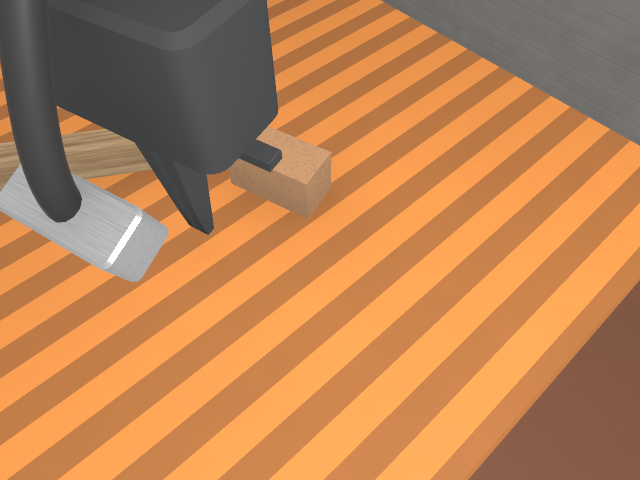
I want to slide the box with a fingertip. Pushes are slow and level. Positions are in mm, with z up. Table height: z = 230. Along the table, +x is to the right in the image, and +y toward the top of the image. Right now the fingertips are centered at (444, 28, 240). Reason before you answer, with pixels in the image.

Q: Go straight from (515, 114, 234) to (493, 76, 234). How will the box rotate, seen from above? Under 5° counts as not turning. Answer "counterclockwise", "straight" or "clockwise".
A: Center of mass: (278, 168)
Path: (315, 139) to (284, 177)
The line of the push goes through the center of mass.
That leaves almost no lever to turn it.
Answer: straight
